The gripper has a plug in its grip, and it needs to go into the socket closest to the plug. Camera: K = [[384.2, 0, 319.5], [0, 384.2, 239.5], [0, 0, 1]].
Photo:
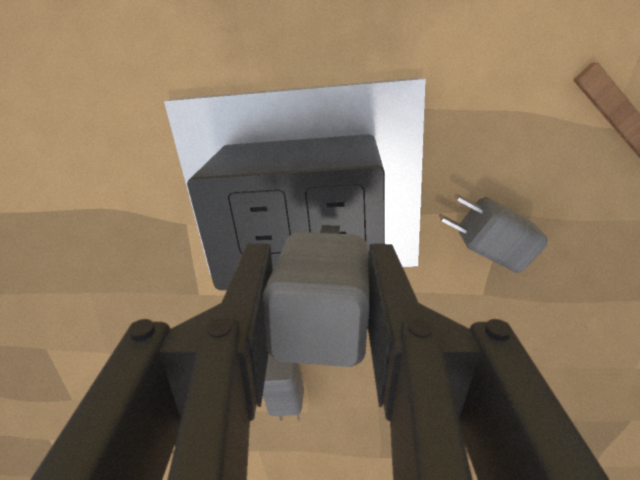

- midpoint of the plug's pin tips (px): (330, 243)
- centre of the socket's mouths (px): (336, 219)
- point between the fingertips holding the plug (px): (319, 276)
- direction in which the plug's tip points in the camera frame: [0.11, -0.41, 0.90]
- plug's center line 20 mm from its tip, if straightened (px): (329, 275)
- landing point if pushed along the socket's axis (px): (332, 221)
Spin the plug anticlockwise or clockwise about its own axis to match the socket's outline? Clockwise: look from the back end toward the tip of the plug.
anticlockwise
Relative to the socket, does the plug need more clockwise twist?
No.
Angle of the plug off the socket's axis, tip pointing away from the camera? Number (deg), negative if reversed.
4
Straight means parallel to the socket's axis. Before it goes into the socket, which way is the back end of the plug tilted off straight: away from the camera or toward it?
The back end is tilted 4° toward the camera.
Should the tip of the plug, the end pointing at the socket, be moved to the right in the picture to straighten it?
No
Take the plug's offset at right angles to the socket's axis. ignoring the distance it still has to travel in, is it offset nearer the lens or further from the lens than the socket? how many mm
further from the lens, 1 mm
